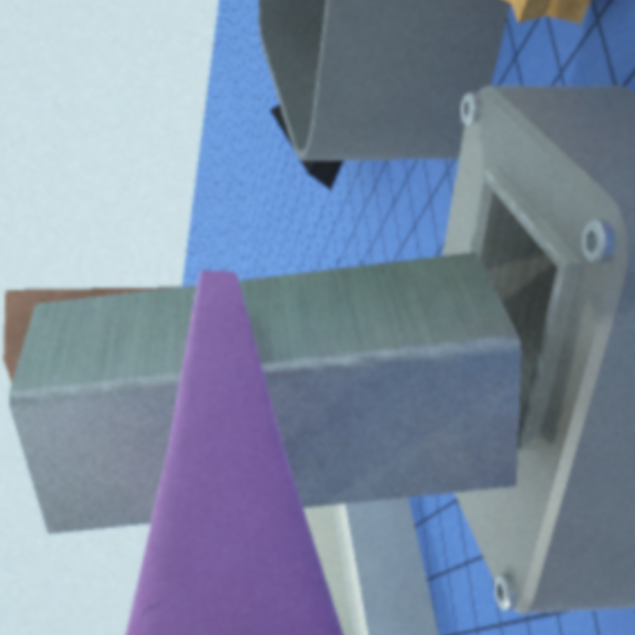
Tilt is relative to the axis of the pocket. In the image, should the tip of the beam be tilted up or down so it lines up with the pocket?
down
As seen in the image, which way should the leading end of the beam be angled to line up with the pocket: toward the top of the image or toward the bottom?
bottom
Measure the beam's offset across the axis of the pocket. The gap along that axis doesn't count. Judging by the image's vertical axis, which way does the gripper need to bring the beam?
Up
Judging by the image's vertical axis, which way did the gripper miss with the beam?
Down
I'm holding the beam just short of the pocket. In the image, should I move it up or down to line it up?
up
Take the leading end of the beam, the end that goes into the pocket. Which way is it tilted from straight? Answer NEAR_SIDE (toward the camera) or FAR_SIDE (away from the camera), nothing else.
NEAR_SIDE
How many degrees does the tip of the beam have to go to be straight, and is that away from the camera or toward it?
10°, away from the camera
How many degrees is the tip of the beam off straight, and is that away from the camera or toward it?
10°, toward the camera
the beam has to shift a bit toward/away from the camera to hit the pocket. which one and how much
away, 6.1 mm
